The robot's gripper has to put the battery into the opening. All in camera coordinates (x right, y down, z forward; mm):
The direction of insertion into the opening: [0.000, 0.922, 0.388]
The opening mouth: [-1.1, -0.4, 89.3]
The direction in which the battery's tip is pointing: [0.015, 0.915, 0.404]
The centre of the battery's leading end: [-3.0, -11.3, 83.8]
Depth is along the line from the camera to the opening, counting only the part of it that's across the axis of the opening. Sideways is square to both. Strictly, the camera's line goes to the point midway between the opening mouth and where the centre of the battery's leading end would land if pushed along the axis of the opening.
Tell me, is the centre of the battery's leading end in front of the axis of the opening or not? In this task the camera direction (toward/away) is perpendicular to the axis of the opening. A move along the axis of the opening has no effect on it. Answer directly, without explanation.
Yes
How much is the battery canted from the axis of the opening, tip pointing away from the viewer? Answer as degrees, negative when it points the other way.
1
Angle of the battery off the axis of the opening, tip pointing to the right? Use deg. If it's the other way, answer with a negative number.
1
